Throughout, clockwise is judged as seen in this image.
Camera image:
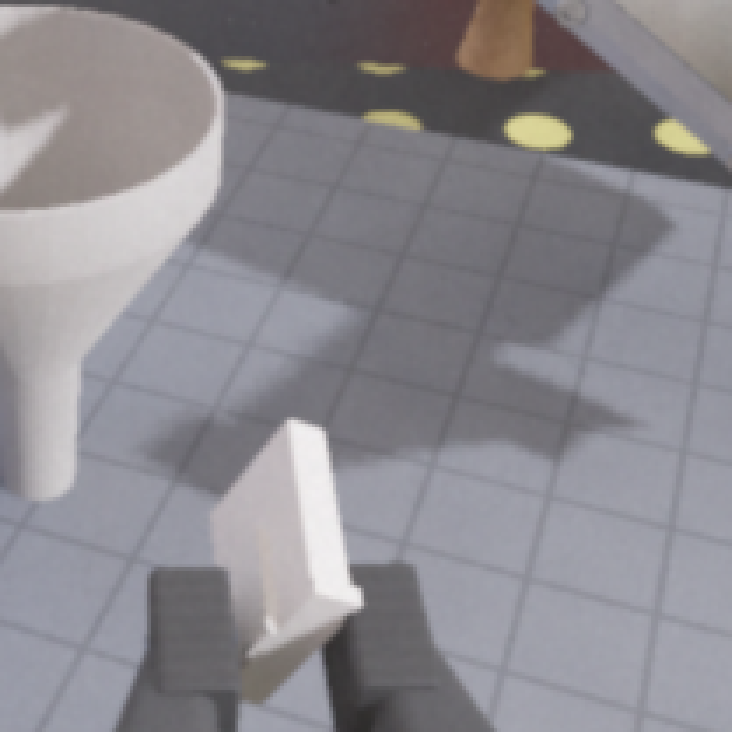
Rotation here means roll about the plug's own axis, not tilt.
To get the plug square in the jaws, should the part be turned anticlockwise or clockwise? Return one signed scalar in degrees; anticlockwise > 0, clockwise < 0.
26
